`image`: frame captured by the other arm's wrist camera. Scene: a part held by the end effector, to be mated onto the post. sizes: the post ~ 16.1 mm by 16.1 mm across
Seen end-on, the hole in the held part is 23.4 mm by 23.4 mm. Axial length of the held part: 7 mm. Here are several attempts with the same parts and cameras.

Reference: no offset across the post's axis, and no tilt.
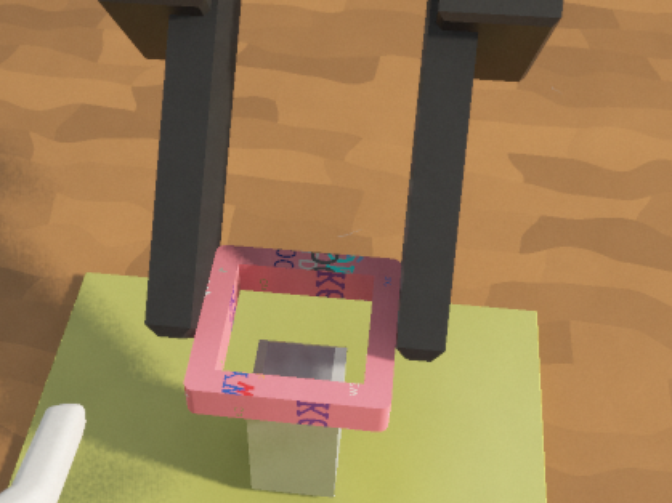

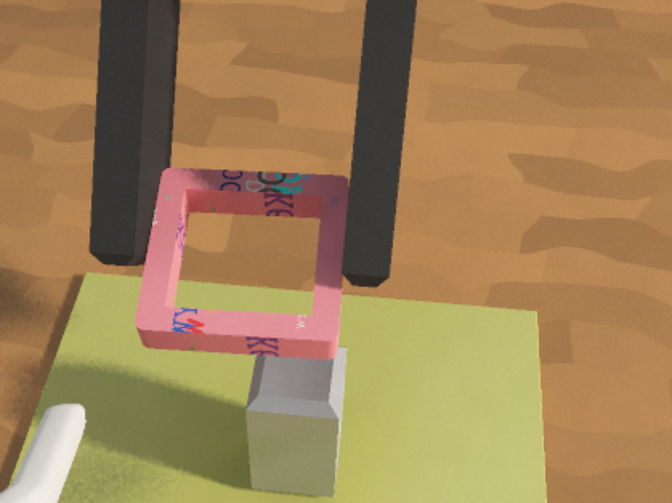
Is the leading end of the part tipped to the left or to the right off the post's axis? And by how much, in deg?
right, 1.8°

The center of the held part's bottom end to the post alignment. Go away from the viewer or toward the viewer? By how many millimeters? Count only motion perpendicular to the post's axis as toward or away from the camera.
toward, 10.9 mm

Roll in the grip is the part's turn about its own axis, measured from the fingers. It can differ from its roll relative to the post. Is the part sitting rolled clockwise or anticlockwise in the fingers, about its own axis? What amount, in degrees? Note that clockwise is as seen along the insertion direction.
anticlockwise, 2.0°

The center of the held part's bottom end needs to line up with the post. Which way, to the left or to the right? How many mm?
right, 8.0 mm

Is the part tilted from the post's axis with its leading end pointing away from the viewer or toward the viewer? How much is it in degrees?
away, 11.3°
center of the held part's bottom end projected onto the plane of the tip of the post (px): [251, 325]
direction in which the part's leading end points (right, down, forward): [0.04, 0.44, 0.90]

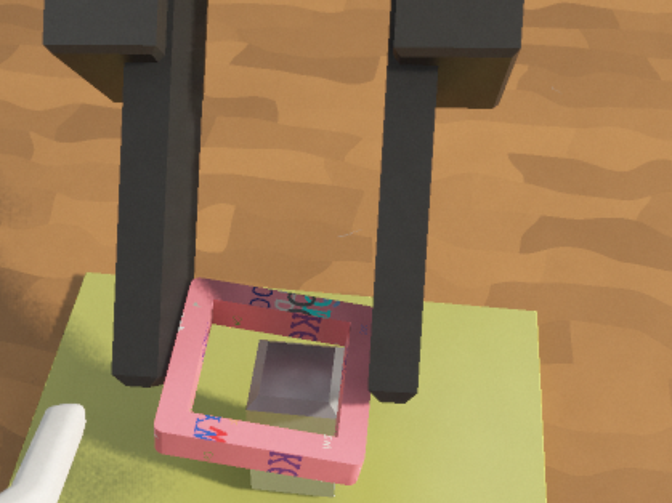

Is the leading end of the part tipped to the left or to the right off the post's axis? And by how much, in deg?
left, 6.7°

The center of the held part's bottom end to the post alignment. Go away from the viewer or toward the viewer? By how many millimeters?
away, 7.3 mm

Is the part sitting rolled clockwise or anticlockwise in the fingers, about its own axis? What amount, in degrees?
0.0°

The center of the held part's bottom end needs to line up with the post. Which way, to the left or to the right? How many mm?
right, 5.0 mm

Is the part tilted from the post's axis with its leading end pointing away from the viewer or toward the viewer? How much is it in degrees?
away, 1.1°
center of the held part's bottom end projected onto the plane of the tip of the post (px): [269, 405]
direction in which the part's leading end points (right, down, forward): [-0.10, 0.59, 0.80]
